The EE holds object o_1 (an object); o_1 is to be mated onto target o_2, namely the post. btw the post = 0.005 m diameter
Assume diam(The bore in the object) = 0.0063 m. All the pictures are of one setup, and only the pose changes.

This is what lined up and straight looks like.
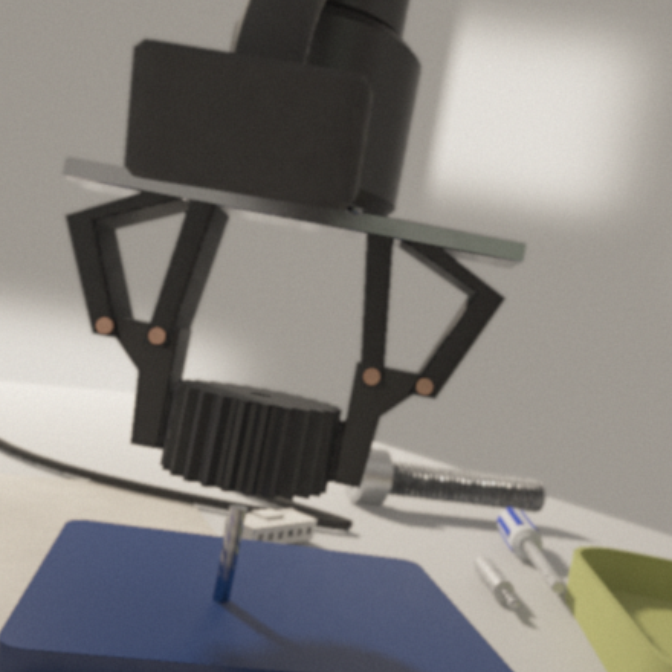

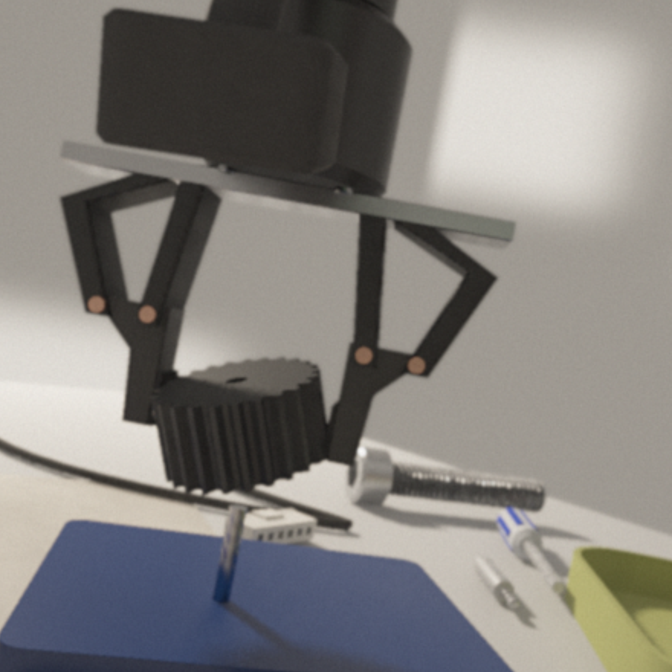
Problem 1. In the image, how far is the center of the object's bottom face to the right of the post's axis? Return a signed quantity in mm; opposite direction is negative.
0.2

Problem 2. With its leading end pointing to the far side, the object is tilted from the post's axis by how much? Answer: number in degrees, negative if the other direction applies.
12

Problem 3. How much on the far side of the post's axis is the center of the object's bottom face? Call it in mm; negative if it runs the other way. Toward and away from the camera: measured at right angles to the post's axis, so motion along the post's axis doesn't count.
3.2

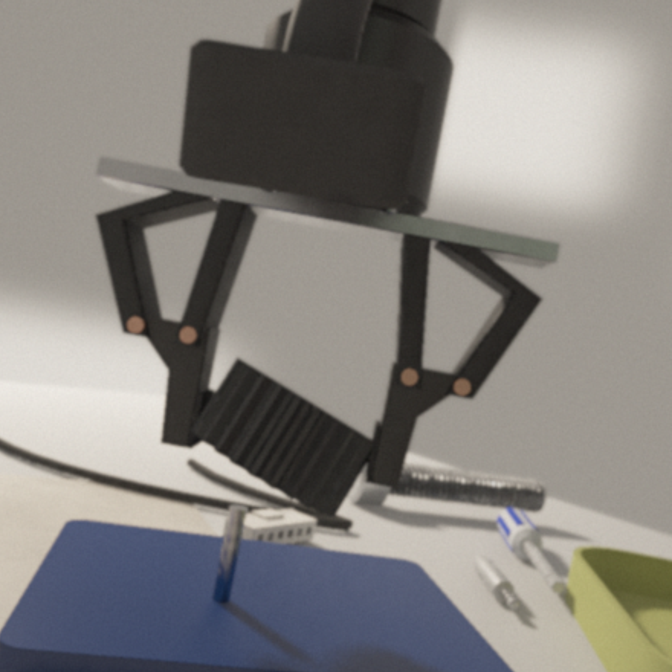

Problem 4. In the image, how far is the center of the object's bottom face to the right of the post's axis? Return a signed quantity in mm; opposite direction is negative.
5.1

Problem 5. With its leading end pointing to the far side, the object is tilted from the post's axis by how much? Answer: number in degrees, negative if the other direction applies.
-4

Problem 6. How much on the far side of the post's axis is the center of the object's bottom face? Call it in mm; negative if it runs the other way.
-0.8

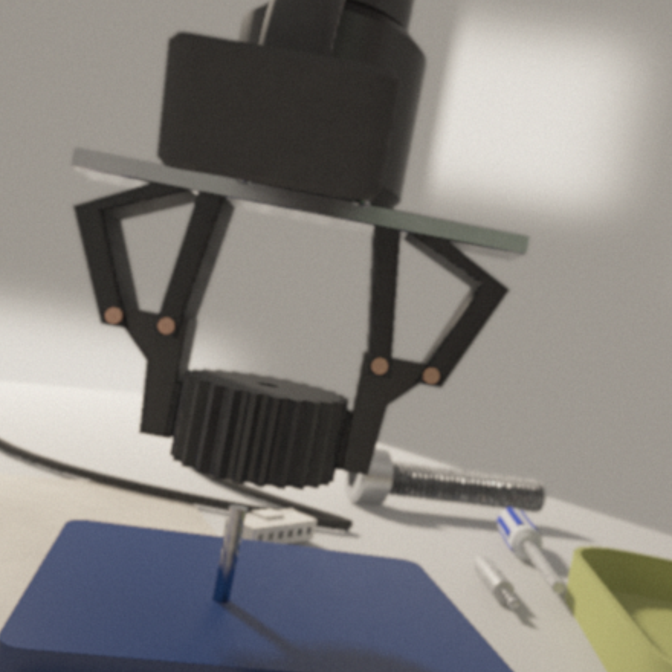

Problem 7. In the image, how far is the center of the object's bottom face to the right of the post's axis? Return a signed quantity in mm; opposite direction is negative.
1.8

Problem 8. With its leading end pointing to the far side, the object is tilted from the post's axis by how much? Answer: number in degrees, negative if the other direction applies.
2

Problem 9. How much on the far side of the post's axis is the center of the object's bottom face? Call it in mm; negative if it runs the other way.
3.0

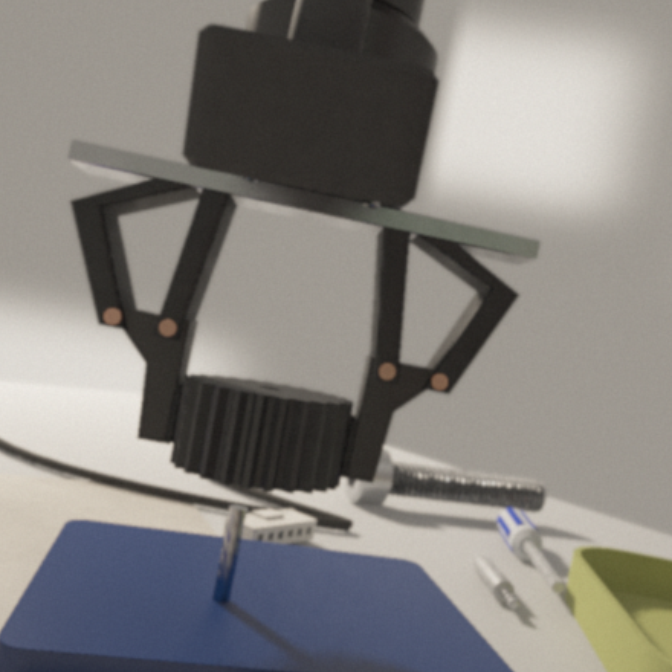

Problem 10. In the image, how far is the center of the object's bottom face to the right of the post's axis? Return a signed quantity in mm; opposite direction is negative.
2.9

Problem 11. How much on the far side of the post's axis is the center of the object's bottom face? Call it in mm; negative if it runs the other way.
-3.9

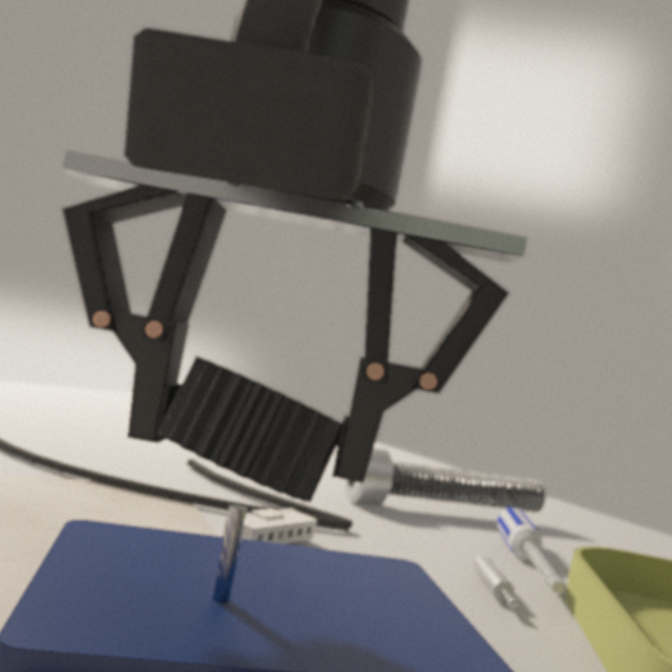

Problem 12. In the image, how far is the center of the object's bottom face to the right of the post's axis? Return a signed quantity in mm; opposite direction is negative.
-3.2

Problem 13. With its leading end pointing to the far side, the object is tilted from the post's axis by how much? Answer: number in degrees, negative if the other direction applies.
-7

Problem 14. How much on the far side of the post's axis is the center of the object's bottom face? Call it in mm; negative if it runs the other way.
-0.5

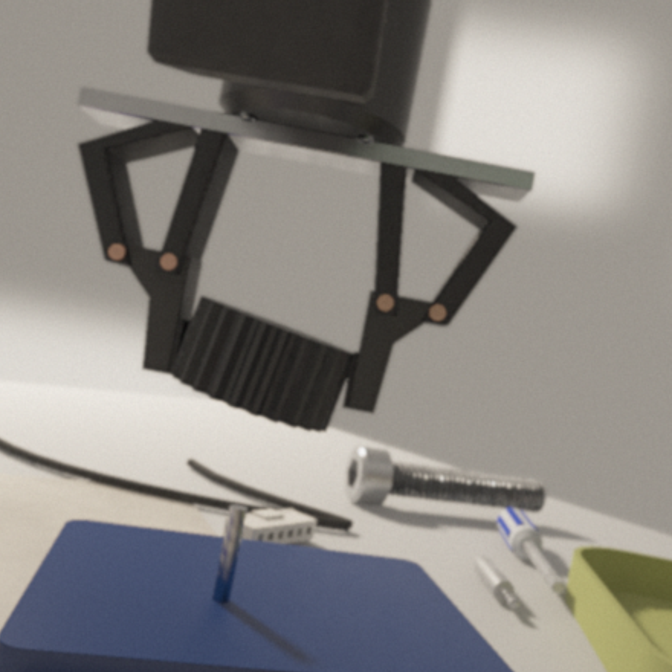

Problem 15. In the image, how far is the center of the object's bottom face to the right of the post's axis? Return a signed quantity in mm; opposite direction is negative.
-2.6

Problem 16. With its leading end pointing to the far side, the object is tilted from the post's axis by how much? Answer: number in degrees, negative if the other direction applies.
2

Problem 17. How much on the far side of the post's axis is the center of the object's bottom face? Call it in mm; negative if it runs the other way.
2.4

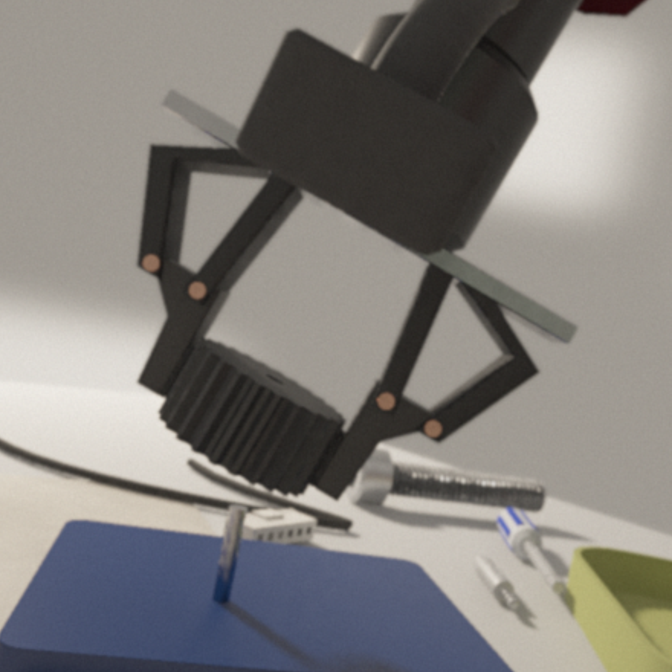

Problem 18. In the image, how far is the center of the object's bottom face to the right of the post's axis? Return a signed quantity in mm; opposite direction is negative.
-4.8

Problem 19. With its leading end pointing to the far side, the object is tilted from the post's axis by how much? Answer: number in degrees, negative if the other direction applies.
4
